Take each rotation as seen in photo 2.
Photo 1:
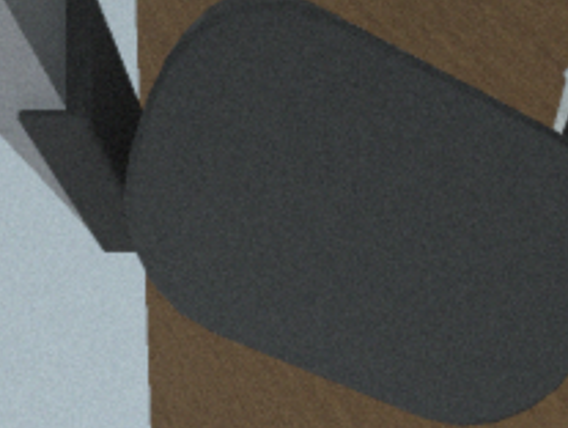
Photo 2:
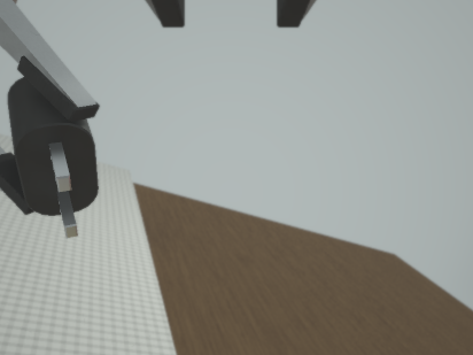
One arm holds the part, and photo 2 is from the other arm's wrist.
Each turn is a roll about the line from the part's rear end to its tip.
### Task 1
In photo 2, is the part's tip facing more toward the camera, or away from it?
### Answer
Toward
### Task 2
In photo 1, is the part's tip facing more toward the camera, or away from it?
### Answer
Away
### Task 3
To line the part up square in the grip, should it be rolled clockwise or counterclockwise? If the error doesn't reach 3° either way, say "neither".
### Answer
Clockwise
